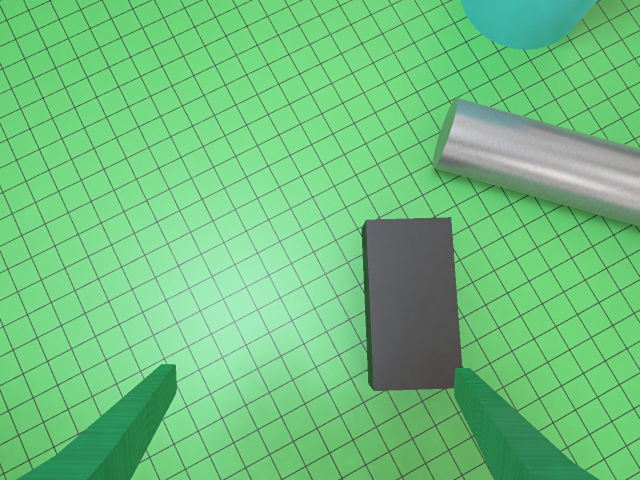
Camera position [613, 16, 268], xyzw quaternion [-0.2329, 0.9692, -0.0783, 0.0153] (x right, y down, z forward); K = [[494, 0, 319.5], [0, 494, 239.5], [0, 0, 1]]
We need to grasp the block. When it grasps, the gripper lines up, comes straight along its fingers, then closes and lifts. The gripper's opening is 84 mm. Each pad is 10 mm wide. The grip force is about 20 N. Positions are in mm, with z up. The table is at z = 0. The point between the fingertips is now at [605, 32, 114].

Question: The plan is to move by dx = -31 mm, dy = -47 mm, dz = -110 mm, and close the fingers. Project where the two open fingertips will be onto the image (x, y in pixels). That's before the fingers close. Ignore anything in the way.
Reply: [329, 299] and [487, 301]

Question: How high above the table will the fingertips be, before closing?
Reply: 4 mm

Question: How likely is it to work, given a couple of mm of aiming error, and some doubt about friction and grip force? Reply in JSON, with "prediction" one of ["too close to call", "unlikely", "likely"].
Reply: {"prediction": "likely"}
